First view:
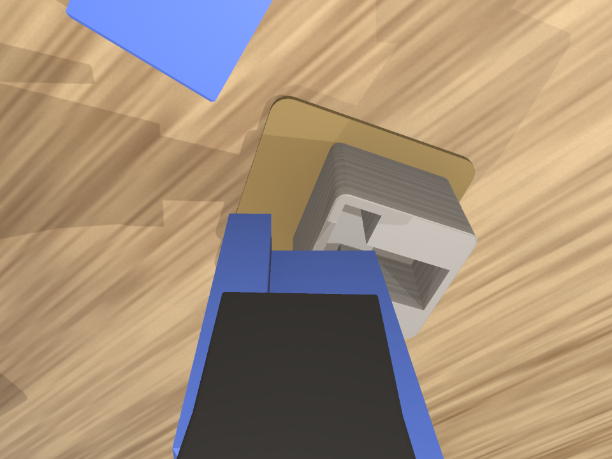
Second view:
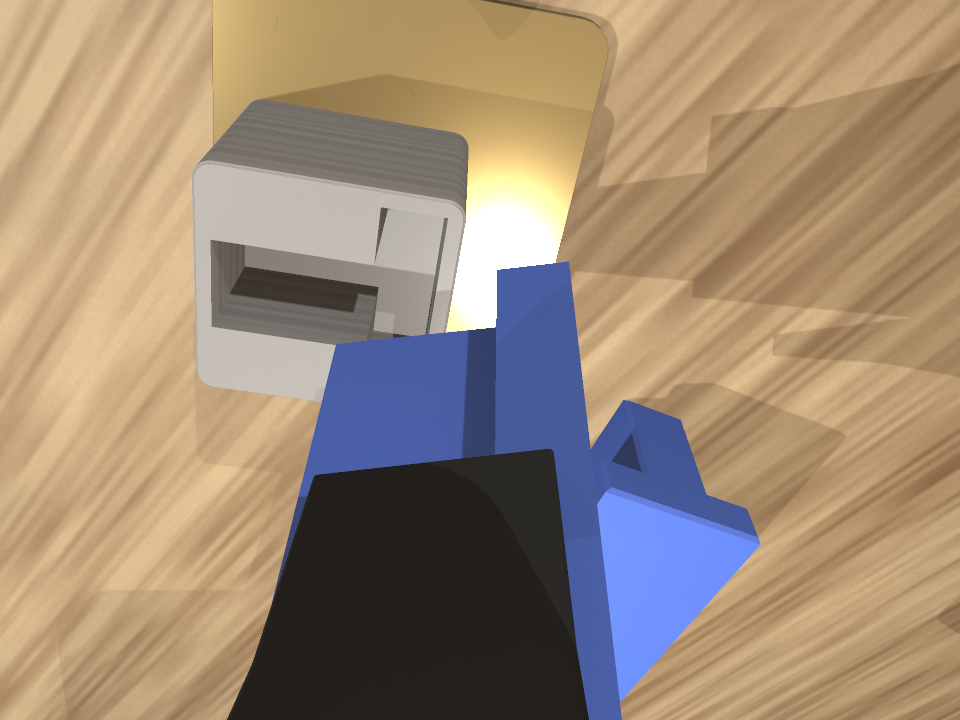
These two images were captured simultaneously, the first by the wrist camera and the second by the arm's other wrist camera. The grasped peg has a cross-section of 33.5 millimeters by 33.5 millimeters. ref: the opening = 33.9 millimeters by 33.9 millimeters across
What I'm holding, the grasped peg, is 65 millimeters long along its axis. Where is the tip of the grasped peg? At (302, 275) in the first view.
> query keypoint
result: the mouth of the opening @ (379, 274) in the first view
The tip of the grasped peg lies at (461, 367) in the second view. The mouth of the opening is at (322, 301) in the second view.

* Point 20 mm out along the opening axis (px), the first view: (389, 326)
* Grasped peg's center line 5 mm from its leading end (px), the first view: (303, 287)
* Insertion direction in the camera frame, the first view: [0.01, -0.55, 0.84]
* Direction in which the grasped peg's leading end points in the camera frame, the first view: [-0.03, -0.44, 0.90]
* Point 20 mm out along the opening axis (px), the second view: (297, 374)
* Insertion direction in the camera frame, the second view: [0.01, -0.55, 0.83]
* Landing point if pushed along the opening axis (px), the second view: (463, 327)
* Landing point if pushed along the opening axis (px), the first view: (303, 248)
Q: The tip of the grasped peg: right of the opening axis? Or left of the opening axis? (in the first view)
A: Left
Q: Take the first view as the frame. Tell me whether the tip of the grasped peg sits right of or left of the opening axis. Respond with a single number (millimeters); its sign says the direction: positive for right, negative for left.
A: -19.5
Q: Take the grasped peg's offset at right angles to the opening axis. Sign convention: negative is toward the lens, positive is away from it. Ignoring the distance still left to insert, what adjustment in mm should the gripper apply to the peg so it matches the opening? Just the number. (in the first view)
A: 10.5
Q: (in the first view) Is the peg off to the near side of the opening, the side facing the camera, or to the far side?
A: near
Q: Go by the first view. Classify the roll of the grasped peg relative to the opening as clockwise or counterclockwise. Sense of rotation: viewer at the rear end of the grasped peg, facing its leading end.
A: Counterclockwise
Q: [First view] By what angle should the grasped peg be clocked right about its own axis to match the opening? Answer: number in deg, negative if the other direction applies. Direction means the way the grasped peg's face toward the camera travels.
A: 19
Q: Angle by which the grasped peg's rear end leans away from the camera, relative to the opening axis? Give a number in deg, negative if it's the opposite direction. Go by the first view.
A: -7
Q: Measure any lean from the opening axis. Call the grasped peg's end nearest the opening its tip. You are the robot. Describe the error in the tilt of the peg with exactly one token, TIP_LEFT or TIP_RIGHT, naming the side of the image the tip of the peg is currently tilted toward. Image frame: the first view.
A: TIP_LEFT
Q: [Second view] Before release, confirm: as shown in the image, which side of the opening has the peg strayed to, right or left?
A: Right
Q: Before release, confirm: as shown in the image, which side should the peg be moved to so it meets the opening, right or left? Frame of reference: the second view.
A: Left
